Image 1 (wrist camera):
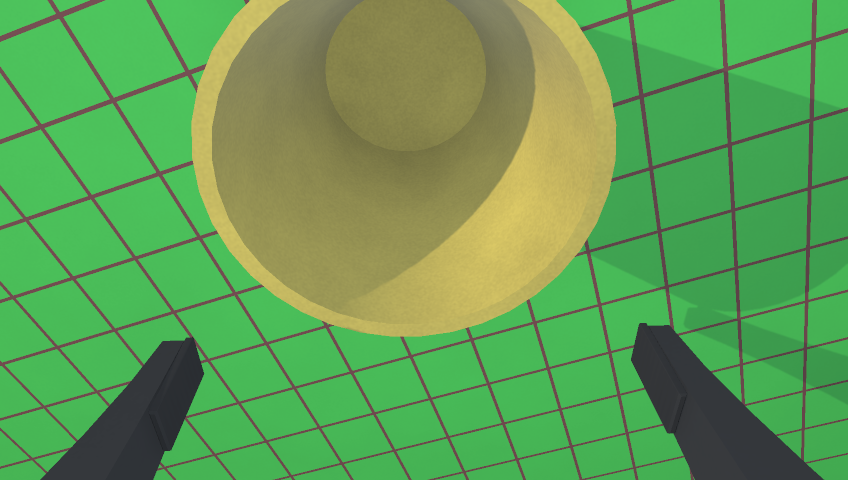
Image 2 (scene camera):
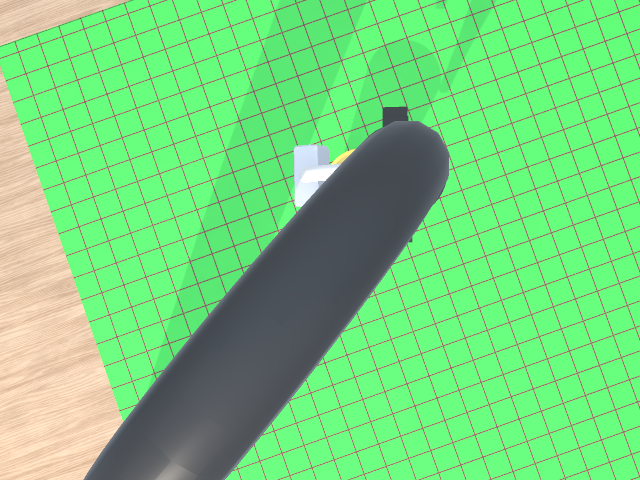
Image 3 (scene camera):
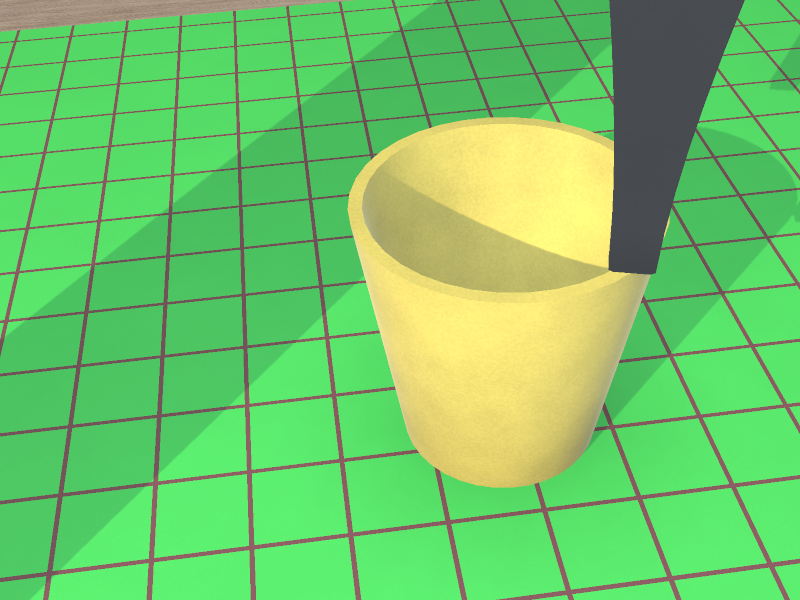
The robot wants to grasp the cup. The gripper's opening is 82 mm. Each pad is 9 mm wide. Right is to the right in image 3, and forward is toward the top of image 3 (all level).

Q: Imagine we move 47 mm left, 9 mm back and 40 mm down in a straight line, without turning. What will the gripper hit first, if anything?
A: The cup
